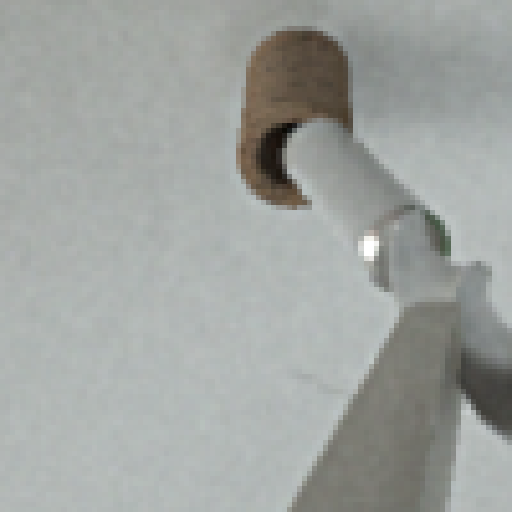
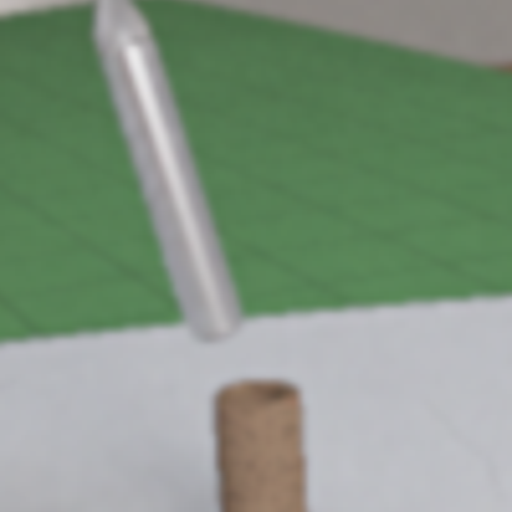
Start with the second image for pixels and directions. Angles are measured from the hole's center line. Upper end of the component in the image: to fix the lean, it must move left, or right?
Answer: right

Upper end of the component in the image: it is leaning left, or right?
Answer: left

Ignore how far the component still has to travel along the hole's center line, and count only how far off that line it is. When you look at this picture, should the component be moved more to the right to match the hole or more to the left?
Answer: right

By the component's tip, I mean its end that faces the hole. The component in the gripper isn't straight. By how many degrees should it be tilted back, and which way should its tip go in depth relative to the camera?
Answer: 5°, tip away from the camera

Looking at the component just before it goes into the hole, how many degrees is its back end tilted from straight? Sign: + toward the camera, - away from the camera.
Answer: -5°

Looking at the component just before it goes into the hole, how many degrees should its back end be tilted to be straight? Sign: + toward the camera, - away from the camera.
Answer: +5°
